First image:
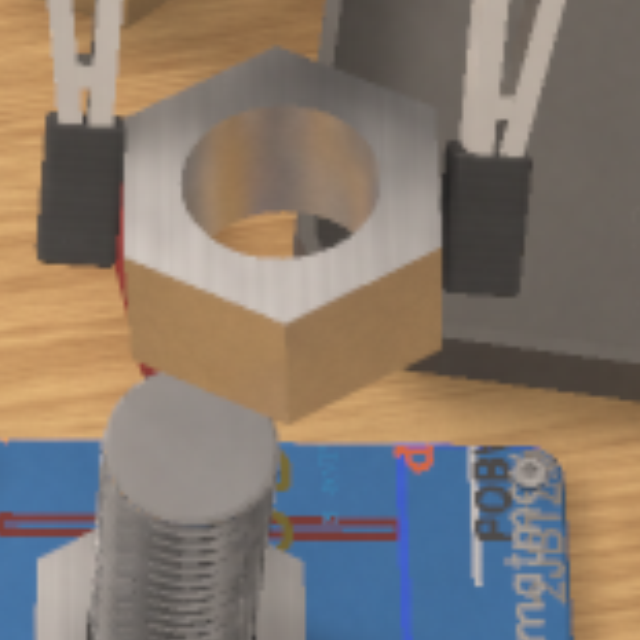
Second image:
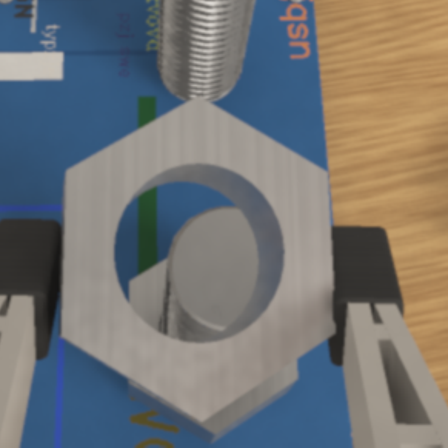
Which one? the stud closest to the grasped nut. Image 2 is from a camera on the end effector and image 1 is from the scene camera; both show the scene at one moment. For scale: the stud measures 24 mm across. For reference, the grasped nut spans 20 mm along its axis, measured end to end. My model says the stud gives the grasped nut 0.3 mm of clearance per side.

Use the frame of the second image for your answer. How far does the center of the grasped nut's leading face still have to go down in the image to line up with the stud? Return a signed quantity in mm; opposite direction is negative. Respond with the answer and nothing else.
-7
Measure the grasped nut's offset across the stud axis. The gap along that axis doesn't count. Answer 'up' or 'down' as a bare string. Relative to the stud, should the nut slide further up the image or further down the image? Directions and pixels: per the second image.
up
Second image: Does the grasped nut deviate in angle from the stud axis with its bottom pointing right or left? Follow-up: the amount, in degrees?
Left, 5.0°
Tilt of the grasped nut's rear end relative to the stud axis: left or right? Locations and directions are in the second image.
Right
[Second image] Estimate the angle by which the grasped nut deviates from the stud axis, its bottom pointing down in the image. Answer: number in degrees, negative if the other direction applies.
-10.1
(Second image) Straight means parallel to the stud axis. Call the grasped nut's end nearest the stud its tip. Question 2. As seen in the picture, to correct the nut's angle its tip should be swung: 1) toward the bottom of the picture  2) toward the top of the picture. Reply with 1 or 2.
1
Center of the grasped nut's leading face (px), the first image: [284, 286]
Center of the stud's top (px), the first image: [191, 443]
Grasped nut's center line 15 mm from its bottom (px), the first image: [281, 209]
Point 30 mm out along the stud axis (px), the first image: [203, 335]
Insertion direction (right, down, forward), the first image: [-0.03, 0.45, 0.89]
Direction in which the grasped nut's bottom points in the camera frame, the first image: [0.06, 0.60, 0.79]
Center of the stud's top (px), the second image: [230, 266]
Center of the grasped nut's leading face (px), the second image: [182, 260]
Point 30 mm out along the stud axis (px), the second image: [243, 221]
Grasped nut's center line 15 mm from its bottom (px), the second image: [194, 253]
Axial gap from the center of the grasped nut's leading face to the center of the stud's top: 31 mm
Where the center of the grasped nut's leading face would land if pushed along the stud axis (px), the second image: [176, 302]
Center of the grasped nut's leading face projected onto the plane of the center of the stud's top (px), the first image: [268, 401]
